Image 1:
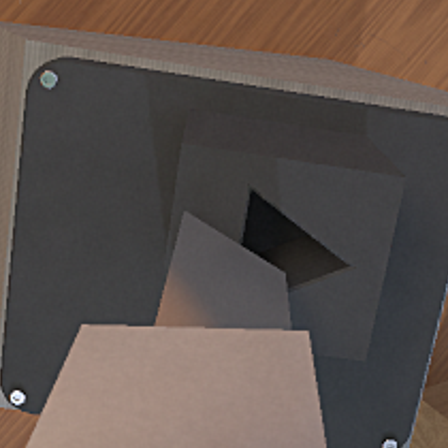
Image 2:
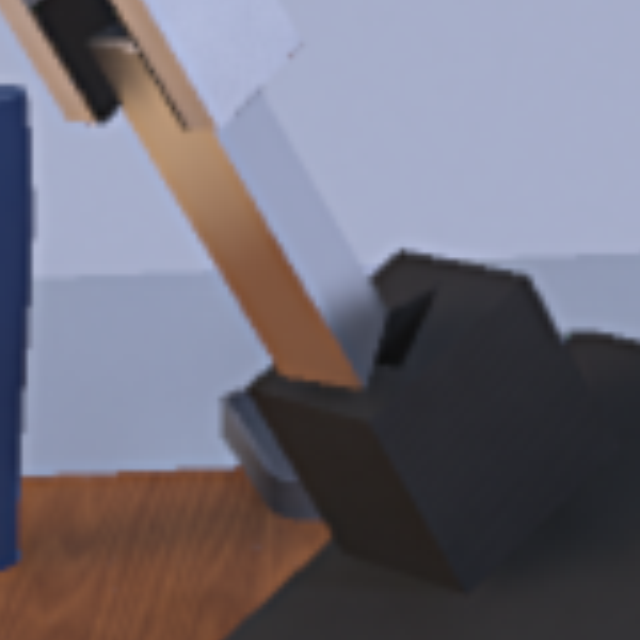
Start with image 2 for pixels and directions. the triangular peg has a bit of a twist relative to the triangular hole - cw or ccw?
ccw
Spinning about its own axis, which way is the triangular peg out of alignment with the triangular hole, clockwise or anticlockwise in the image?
It's out anticlockwise.
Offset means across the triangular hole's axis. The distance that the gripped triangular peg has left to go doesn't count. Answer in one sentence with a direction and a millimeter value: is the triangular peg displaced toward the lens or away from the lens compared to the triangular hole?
It is displaced 7.9 mm toward the lens.
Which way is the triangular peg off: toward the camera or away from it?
Toward the camera, 7.9 mm.
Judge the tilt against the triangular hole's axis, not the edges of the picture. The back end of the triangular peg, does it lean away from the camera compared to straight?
No
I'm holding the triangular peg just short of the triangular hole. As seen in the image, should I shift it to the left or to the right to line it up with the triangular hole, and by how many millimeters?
To the right, 9.0 mm
